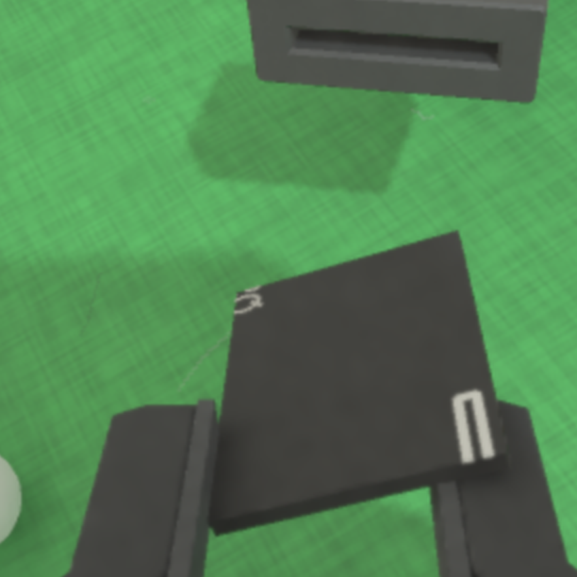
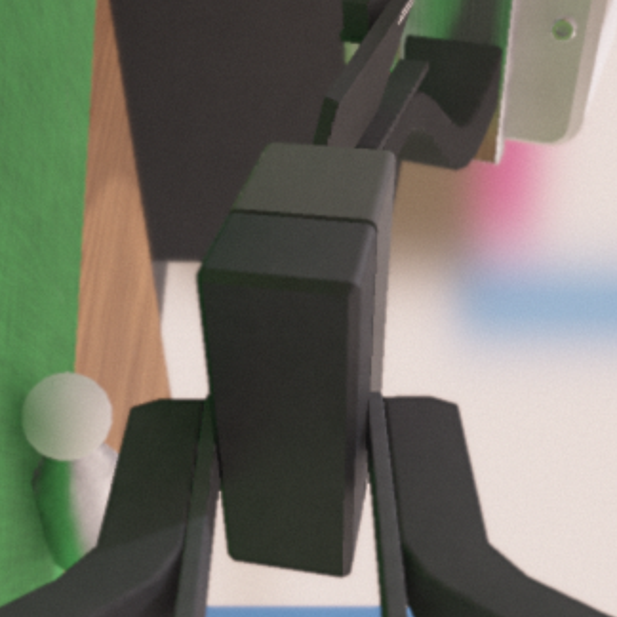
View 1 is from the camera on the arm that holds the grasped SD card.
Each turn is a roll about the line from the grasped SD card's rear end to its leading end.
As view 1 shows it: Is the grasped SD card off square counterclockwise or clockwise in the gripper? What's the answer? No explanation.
Counterclockwise
